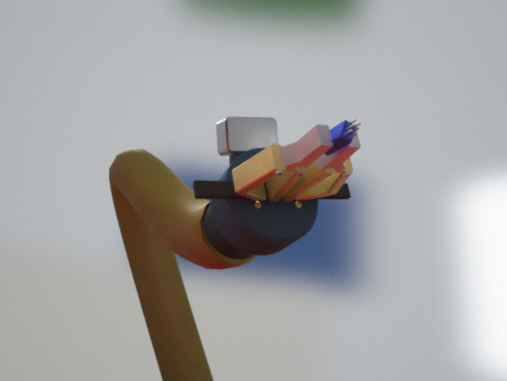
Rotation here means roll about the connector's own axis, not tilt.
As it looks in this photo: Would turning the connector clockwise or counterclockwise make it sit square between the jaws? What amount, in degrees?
27 deg counterclockwise
